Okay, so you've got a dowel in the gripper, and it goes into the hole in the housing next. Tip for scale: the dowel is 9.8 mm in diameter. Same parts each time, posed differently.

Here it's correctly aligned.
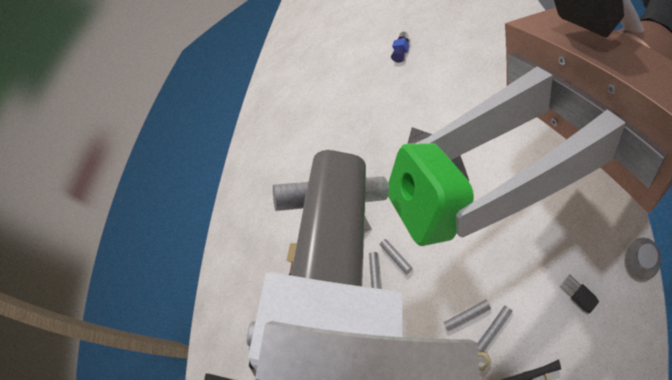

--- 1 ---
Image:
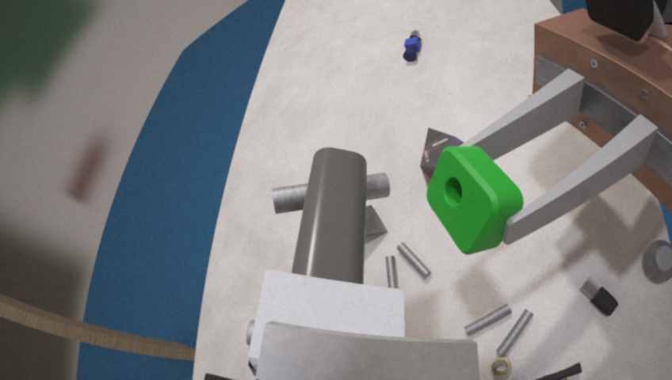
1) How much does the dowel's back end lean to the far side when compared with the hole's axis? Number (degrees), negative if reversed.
10
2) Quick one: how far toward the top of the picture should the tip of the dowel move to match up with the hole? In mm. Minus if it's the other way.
-5
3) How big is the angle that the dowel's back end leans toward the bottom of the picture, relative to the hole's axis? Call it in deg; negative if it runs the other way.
3
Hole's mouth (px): (452, 191)
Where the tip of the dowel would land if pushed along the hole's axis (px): (434, 180)

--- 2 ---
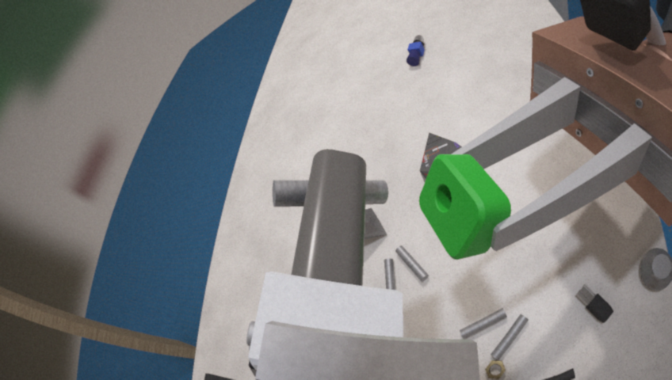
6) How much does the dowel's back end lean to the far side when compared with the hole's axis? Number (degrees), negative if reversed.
-2
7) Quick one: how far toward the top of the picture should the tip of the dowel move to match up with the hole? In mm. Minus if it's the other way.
-5
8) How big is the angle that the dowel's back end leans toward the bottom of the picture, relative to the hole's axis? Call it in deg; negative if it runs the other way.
-3
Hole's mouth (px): (442, 198)
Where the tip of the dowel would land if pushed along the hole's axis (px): (429, 188)

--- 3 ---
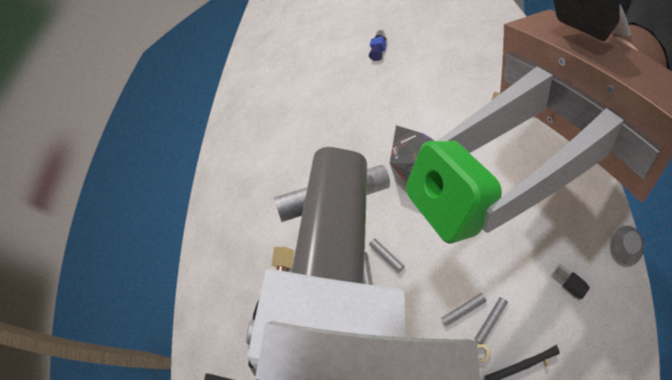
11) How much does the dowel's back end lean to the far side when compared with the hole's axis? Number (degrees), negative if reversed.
13
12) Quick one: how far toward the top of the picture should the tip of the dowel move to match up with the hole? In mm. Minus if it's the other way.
-5
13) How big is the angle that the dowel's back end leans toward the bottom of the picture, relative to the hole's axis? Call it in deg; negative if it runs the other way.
10
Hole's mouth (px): (433, 184)
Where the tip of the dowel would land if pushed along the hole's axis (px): (422, 172)

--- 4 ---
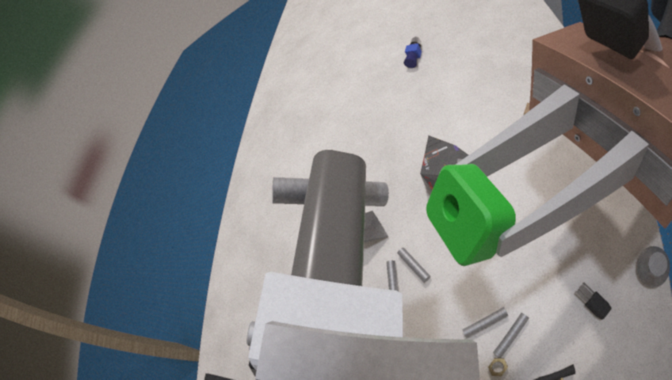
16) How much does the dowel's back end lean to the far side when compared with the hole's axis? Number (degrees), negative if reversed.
3
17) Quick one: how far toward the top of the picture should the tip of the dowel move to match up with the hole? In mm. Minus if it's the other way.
-9
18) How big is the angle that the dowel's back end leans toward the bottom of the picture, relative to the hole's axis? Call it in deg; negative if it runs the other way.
-7
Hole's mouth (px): (450, 207)
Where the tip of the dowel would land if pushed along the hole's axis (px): (440, 188)

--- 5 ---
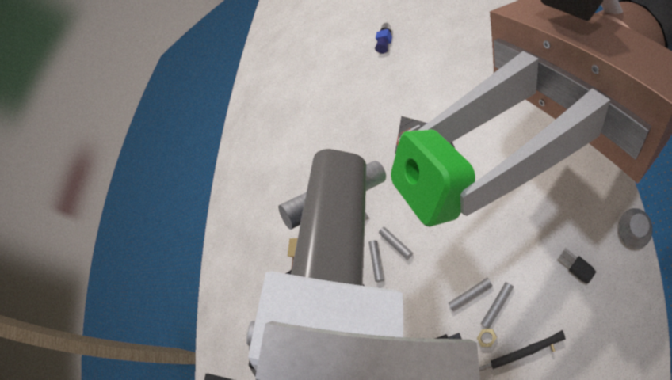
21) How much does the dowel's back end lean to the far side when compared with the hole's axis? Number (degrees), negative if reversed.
-8
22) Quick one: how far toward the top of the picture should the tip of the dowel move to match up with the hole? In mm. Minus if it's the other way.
-2
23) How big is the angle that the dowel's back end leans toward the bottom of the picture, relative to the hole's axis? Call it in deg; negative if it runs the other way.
15
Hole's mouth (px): (411, 171)
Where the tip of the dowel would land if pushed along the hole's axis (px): (412, 166)
